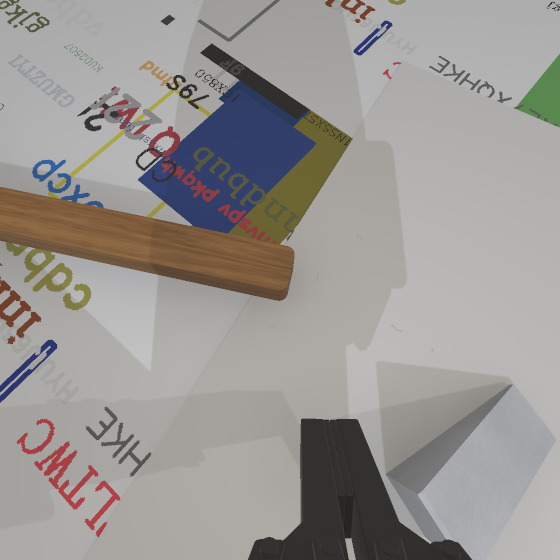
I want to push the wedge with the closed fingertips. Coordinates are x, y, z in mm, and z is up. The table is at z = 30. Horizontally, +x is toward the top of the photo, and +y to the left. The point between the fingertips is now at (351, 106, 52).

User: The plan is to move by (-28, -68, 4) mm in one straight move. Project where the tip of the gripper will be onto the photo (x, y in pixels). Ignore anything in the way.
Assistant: (514, 520)

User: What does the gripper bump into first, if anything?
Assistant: The wedge

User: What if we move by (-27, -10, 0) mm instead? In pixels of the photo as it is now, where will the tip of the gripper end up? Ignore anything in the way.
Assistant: (357, 512)

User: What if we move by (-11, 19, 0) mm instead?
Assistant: (282, 466)

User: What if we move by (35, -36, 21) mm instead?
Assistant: (424, 343)

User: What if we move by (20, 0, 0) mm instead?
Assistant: (326, 385)
